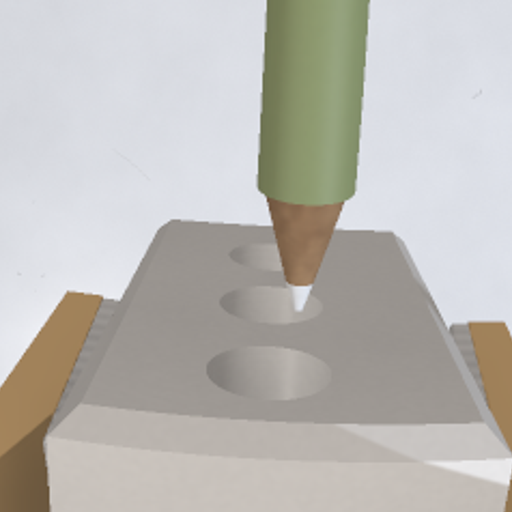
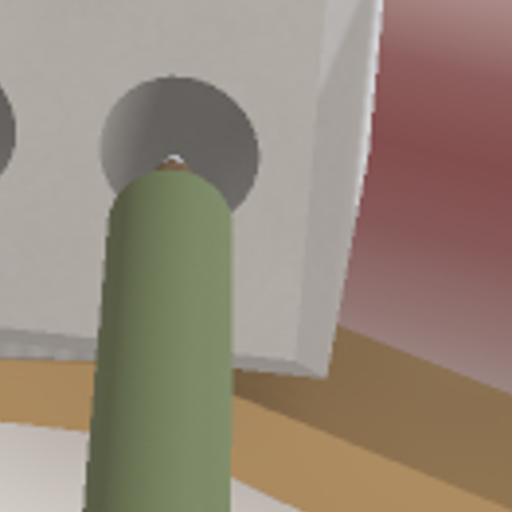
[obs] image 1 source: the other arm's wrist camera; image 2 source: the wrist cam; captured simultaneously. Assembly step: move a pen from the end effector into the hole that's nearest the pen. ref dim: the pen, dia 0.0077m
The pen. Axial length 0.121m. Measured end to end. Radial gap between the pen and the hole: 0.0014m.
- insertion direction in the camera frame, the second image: [0.07, -0.56, 0.83]
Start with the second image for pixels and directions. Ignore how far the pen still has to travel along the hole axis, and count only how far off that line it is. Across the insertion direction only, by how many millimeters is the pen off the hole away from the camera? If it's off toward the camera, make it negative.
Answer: -2.0 mm
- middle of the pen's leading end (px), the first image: (297,309)
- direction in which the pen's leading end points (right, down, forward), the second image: [-0.03, -0.57, 0.82]
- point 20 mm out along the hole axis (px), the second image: (140,277)
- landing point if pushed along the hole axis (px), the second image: (184,125)
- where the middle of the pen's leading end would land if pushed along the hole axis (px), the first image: (292,373)
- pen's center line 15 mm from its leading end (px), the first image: (309,135)
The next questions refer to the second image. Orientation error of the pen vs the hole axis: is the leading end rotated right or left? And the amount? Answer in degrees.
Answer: 6 deg left
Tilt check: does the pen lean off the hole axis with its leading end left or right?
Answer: left
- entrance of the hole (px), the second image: (179,153)
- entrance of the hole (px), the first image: (269,371)
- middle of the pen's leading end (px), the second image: (173,160)
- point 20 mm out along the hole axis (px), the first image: (283,142)
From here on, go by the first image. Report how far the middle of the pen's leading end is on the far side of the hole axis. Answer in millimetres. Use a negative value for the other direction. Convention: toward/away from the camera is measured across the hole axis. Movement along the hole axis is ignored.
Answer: -0.2
